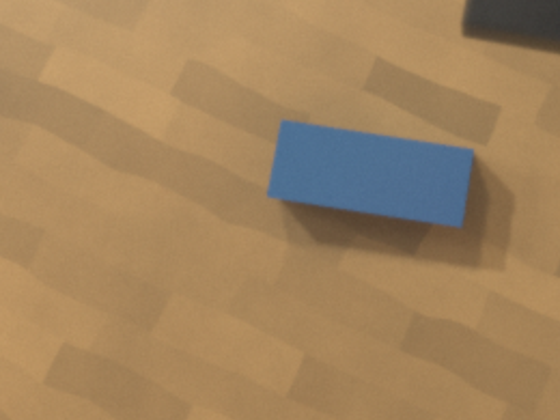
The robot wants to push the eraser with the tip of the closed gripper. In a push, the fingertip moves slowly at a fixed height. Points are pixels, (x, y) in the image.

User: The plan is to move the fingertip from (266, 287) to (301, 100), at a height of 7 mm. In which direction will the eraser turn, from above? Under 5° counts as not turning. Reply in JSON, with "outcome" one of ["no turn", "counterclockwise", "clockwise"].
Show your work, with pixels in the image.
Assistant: In the image, it goes mostly up.
The center of mass is at (373, 173).
The push's line passes left of the center of mass.
Pushing up, left of the center of mass, turns it clockwise.
Answer: {"outcome": "clockwise"}
